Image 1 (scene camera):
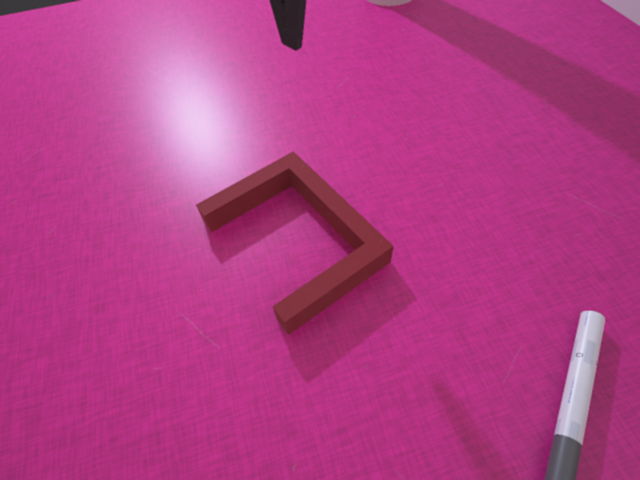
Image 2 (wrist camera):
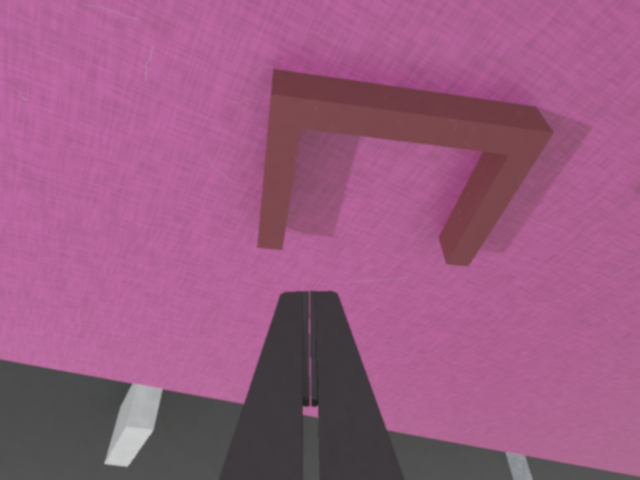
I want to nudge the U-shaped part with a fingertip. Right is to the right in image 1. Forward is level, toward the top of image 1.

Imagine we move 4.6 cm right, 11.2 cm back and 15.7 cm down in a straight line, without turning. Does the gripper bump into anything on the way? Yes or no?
Yes
